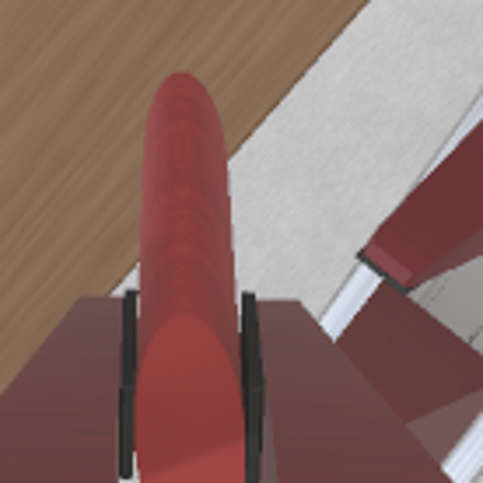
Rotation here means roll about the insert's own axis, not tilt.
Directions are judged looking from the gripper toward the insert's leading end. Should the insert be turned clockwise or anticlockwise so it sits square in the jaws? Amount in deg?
4.3° clockwise
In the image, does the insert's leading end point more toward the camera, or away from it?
Away
